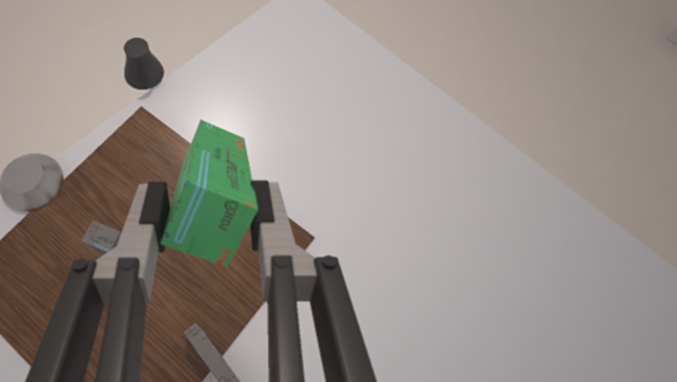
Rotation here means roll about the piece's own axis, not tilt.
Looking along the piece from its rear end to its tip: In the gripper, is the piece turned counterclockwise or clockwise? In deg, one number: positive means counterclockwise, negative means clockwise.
-24
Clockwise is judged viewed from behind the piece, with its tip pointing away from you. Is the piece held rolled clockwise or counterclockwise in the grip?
Clockwise
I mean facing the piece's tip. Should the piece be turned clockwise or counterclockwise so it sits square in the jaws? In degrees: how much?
Clockwise, 24 degrees
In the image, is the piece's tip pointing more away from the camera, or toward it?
Away
